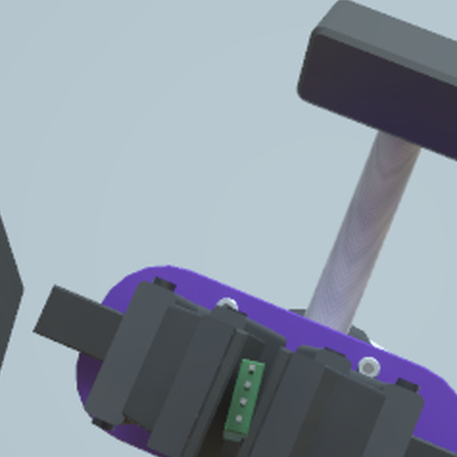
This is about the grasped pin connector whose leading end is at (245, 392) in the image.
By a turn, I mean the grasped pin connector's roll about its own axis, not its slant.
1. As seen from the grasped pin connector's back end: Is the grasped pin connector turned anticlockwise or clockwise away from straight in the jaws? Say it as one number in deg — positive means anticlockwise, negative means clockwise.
-9
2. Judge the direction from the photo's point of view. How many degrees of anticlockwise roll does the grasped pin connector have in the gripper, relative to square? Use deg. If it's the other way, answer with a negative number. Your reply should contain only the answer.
9
